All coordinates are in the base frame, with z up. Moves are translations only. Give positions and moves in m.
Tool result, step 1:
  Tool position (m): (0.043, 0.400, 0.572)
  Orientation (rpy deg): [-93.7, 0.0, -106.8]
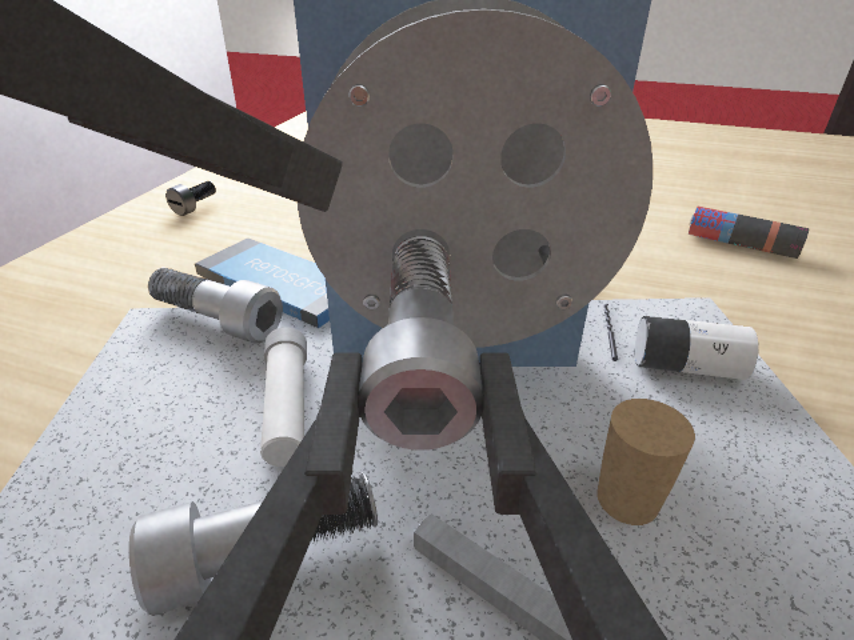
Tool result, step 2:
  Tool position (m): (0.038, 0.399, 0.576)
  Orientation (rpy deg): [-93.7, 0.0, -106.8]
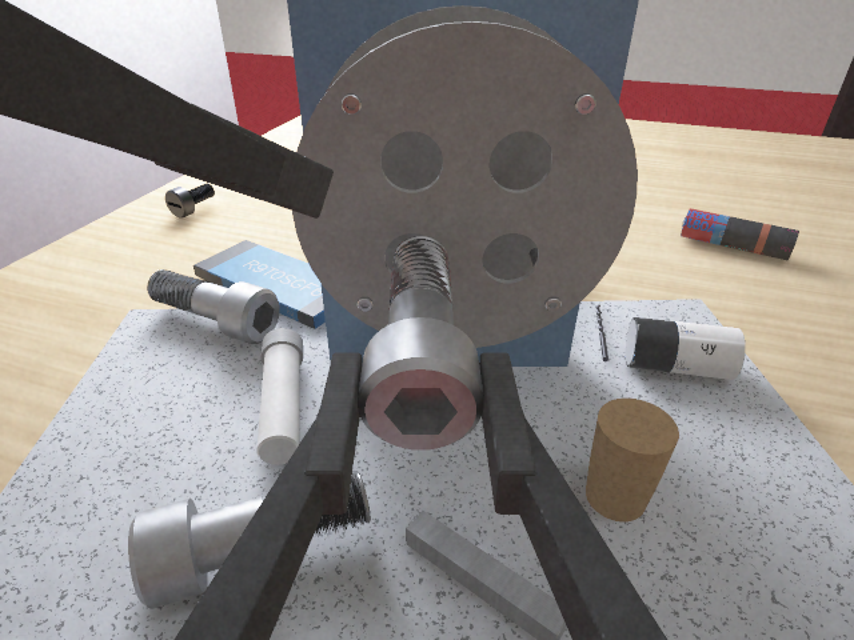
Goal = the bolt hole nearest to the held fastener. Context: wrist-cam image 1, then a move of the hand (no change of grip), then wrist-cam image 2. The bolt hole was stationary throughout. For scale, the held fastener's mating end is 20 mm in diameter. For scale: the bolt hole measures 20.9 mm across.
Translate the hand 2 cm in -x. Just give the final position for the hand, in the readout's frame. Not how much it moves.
(0.018, 0.399, 0.576)
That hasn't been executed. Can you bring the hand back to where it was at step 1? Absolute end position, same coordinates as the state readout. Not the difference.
(0.043, 0.400, 0.572)
